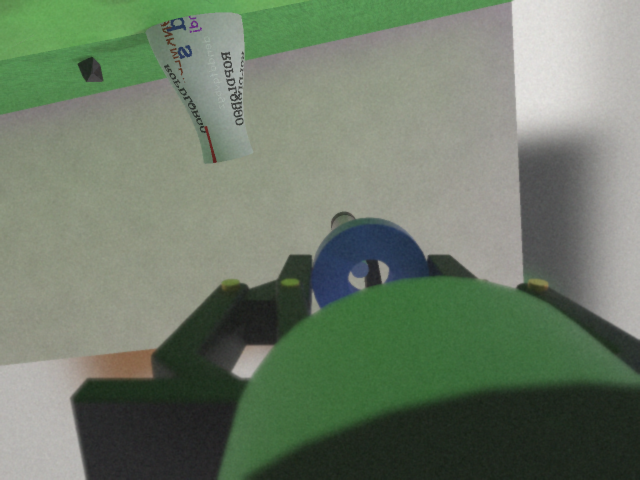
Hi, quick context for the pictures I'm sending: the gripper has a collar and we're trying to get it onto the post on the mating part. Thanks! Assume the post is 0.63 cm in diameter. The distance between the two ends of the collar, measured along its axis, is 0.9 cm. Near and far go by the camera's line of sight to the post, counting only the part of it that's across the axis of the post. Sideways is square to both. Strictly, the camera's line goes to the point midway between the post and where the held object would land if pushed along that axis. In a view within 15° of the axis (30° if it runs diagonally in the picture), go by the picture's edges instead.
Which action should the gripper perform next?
It's lined up and straight, so guide it straight on.

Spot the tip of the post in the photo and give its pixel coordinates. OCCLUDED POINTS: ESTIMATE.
(359, 269)

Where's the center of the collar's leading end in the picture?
(367, 271)

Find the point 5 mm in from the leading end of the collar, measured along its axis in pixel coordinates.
(369, 276)

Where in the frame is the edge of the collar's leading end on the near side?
(349, 220)

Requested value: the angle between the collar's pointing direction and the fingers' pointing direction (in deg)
0°

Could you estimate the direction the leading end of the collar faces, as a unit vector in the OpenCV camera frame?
[0.00, -0.28, 0.96]

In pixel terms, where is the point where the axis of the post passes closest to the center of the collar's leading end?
(362, 275)

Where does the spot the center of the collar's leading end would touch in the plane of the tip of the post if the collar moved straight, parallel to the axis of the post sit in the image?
(365, 265)
